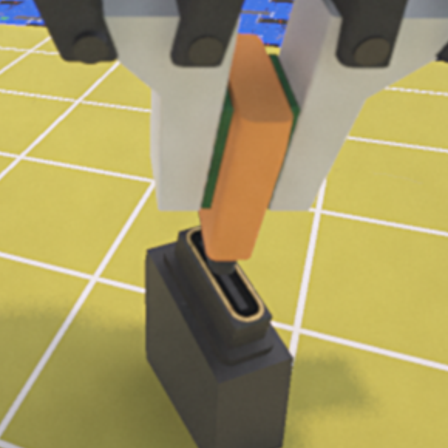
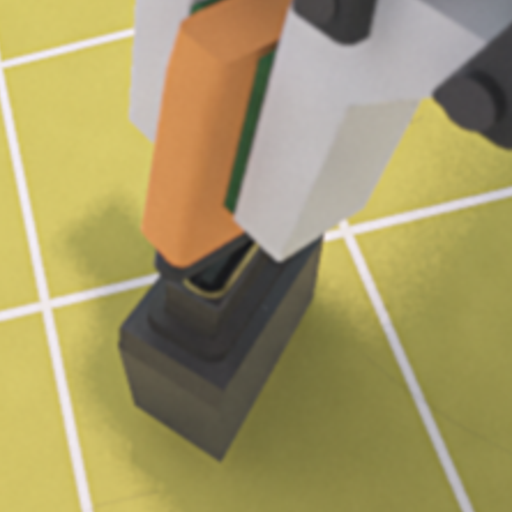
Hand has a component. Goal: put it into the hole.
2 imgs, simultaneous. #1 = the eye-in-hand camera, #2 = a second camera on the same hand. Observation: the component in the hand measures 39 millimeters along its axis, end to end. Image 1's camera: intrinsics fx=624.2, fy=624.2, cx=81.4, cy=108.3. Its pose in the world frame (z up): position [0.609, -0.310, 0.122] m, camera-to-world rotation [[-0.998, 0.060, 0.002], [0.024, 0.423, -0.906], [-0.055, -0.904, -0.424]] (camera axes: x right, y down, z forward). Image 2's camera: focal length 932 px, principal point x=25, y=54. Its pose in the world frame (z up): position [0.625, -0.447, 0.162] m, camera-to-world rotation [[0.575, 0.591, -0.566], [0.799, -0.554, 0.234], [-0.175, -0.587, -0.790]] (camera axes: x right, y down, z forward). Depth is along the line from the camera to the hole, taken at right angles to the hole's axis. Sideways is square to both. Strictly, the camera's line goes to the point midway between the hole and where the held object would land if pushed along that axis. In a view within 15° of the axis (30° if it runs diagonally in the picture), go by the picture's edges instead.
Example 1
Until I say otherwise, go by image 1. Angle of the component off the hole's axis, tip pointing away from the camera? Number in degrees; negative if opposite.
2
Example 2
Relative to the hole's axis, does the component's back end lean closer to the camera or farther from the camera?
closer
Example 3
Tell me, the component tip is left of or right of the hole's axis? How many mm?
3.8 mm left
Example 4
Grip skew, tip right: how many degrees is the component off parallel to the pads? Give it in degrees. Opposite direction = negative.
0
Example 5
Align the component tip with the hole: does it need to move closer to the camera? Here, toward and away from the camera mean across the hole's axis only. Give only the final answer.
yes
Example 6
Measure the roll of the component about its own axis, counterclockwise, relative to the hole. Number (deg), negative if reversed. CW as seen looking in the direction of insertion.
-19
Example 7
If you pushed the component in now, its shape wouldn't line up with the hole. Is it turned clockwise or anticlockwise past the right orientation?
It's turned clockwise past it.
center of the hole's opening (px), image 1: x=223, y=270
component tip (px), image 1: x=213, y=230
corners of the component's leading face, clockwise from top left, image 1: x=193, y=190, x=216, y=190, x=236, y=275, x=209, y=275
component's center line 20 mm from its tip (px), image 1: x=231, y=159
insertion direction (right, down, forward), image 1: [-0.03, 0.77, 0.64]
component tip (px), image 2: x=220, y=239
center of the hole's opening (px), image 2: x=235, y=236
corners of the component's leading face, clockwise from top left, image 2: x=146, y=262, x=263, y=193, x=289, y=217, x=172, y=289
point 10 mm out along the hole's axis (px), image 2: x=245, y=189
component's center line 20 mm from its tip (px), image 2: x=246, y=133
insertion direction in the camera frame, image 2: [0.02, 0.75, 0.66]
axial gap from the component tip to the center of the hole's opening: 5.5 mm
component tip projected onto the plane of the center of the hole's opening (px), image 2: x=215, y=264
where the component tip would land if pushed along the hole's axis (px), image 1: x=208, y=247
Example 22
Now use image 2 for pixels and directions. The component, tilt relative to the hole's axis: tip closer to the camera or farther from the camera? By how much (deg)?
1° closer
